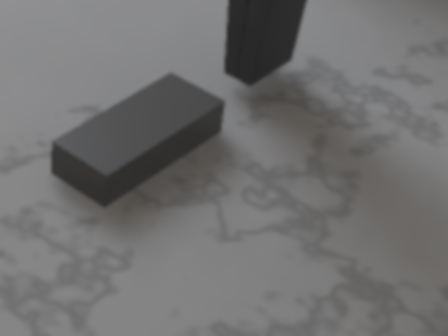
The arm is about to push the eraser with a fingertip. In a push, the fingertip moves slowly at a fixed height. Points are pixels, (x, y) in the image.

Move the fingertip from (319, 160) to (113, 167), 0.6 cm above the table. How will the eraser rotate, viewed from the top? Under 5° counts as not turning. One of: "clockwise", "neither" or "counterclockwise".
clockwise
